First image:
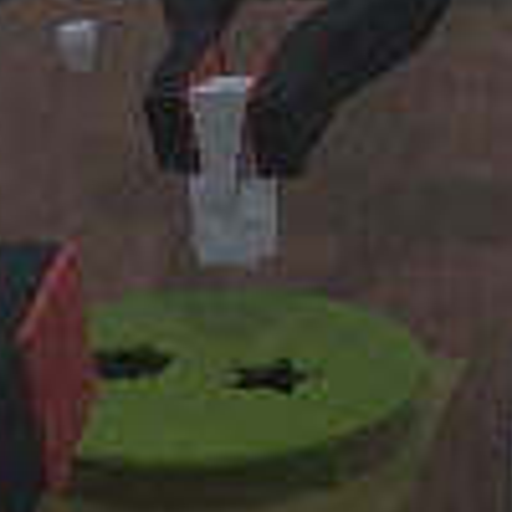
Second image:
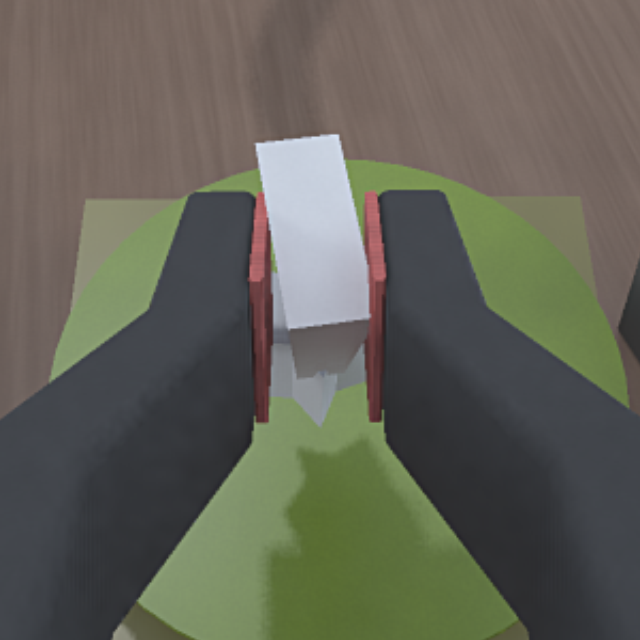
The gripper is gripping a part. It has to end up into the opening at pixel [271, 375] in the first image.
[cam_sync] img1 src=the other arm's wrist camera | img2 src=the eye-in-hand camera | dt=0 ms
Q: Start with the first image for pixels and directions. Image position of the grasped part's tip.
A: [232, 256]

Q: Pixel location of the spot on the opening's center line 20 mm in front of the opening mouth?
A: [269, 292]

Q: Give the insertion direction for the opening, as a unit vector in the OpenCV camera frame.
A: [-0.01, 0.93, 0.37]

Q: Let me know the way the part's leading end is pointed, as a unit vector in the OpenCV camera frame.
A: [0.00, 0.95, 0.32]

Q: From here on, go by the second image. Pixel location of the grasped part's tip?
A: [309, 369]

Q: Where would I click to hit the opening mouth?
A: [234, 357]

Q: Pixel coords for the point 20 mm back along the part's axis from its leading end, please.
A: [311, 307]

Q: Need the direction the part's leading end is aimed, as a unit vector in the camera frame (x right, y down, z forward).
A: [-0.02, 0.51, 0.86]

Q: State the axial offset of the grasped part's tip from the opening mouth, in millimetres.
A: 22.6

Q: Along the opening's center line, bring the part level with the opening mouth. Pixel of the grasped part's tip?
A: [310, 432]

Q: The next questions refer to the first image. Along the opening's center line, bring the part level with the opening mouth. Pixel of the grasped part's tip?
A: [235, 346]

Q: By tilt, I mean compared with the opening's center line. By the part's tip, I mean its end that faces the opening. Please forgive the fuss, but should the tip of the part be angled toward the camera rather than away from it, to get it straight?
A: No

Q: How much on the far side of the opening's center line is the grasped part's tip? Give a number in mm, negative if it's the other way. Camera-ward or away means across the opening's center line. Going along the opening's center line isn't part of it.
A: 19.4

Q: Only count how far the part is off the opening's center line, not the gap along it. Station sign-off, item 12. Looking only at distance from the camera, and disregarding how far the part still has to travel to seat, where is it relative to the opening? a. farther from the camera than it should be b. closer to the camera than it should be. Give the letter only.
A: a

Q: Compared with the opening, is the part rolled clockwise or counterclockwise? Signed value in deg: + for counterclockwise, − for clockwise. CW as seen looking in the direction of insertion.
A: 9
